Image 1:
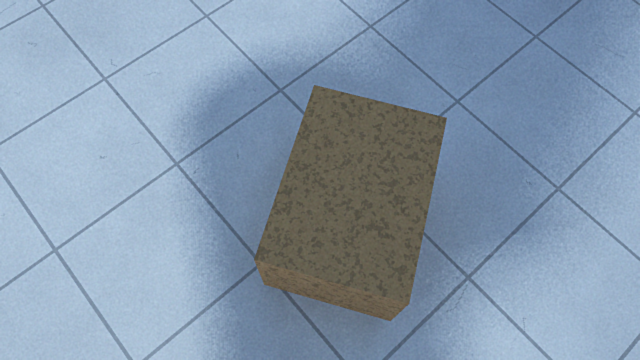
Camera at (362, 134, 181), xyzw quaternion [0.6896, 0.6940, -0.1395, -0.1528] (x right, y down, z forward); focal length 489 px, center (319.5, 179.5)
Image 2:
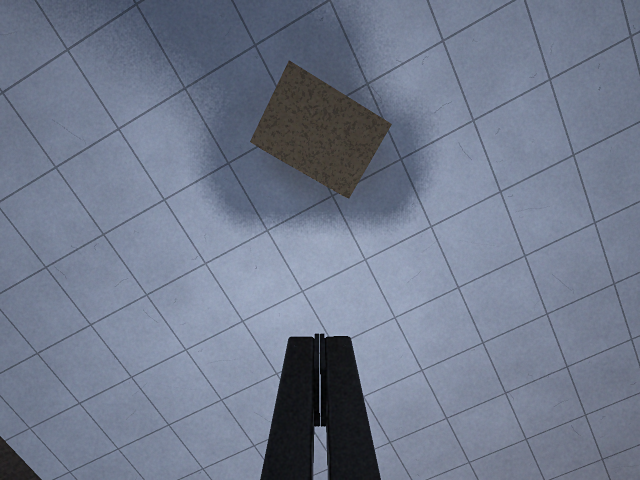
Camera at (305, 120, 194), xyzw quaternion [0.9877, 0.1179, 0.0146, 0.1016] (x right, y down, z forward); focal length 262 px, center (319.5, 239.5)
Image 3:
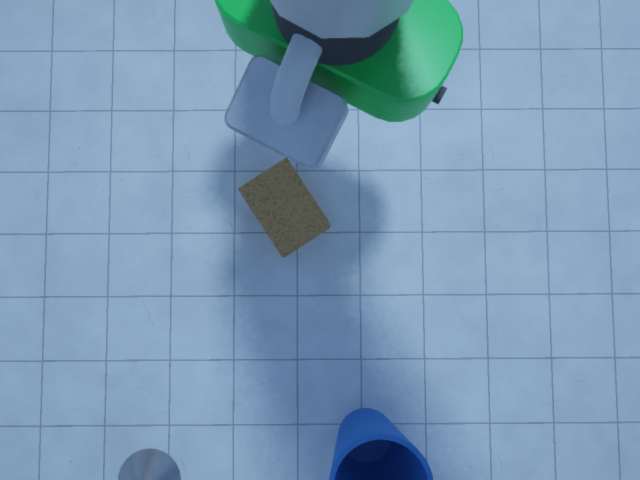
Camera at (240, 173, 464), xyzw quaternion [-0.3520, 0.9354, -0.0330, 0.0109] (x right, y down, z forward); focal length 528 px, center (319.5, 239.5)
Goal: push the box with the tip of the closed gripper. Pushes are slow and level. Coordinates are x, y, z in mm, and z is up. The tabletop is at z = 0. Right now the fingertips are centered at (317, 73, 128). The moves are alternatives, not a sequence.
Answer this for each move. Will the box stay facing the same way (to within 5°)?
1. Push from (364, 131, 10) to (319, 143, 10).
Yes.
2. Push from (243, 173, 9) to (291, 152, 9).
Yes.
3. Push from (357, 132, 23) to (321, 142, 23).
Yes.
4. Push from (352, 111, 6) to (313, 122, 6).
No.
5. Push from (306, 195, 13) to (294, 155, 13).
No.
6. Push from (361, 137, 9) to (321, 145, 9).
Yes.
